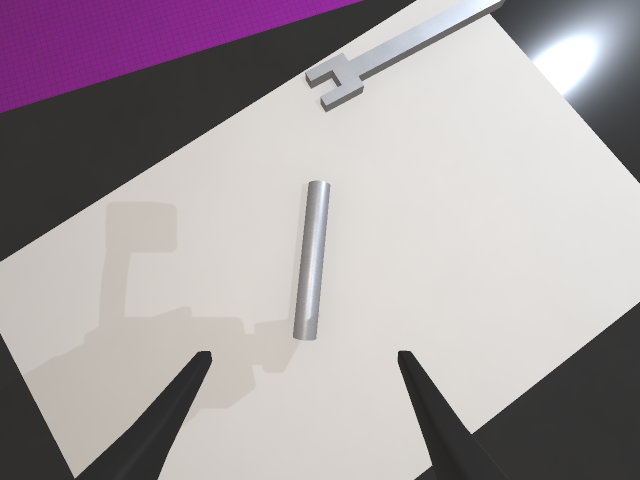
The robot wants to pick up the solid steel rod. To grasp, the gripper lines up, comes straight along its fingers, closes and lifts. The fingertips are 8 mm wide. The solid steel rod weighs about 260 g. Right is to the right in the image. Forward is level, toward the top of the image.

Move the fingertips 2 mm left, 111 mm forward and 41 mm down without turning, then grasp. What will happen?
The fingers miss it, and close on air.

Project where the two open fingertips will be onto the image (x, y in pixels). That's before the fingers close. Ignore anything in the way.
(240, 173) and (371, 172)

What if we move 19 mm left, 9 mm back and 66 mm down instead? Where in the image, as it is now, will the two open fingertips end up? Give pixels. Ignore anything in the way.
(221, 341) and (346, 341)

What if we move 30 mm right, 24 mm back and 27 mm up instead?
(257, 444) and (499, 444)

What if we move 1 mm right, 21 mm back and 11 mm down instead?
(218, 393) and (394, 393)

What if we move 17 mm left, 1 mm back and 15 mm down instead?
(192, 350) and (359, 349)

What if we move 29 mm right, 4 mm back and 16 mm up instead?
(262, 378) and (474, 377)

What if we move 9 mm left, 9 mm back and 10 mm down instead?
(200, 368) and (375, 368)
